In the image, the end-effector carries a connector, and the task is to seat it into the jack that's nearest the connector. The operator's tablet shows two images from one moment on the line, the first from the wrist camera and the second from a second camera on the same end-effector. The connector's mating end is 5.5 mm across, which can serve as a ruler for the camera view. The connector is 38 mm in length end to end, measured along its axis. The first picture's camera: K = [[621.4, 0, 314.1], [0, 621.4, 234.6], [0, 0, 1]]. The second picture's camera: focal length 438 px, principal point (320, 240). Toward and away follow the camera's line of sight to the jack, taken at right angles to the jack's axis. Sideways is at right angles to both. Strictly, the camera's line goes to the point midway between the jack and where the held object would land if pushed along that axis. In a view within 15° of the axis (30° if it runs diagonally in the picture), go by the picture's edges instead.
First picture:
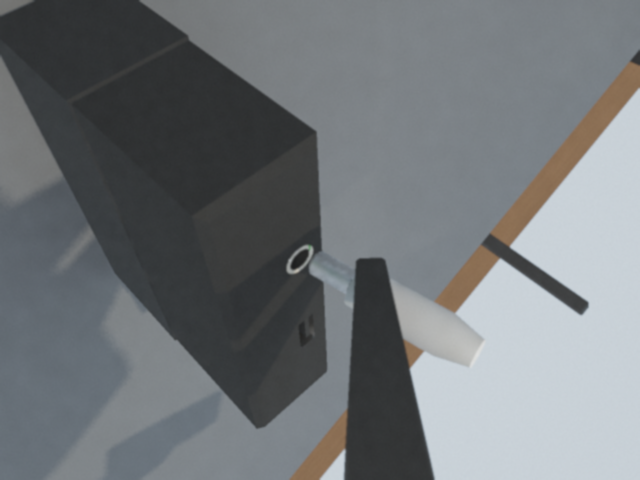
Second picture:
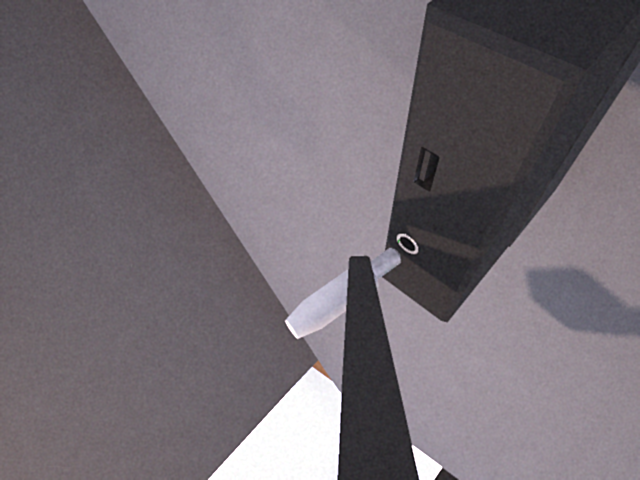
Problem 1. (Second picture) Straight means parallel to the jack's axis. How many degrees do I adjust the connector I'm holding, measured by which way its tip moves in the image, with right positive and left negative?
-10.1°
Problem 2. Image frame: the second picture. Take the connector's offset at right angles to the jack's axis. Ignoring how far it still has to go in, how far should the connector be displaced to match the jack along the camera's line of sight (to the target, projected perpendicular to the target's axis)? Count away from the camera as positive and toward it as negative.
-2.5 mm
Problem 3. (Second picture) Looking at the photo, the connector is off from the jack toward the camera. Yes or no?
No
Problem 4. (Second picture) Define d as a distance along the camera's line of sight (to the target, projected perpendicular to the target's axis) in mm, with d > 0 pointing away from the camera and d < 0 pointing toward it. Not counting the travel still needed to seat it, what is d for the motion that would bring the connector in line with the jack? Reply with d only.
-2.5
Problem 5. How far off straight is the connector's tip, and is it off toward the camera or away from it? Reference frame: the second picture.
3.9°, toward the camera
